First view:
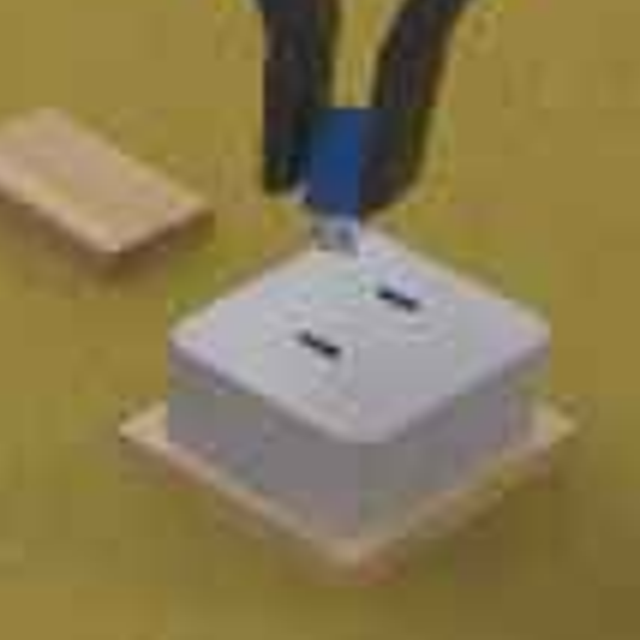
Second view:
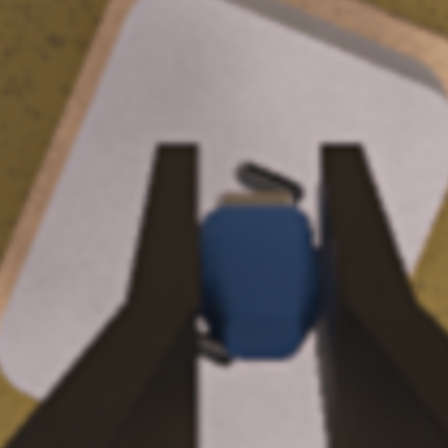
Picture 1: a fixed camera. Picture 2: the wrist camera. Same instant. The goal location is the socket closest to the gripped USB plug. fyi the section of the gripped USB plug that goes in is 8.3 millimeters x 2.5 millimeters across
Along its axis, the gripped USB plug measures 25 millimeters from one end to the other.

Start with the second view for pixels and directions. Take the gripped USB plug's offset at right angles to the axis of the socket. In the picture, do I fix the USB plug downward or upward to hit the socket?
Fix it downward in the picture.
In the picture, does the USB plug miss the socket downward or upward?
It misses upward in the picture.
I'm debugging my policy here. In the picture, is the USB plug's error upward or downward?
Upward
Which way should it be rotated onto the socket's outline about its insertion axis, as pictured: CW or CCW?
CW
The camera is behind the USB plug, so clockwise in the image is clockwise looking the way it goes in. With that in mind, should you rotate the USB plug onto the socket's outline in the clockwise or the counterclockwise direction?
Rotate it in the clockwise direction.
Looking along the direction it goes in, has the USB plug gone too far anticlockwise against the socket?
Yes
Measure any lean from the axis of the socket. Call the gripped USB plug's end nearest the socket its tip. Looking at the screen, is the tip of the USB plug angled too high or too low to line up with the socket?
Too high
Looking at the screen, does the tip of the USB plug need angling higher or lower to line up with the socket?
Lower
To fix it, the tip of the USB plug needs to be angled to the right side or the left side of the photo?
It needs to be angled to the right side.
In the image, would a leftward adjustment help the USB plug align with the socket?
No
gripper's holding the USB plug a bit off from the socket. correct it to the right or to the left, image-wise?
to the right
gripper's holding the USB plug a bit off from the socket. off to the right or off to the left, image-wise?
to the left
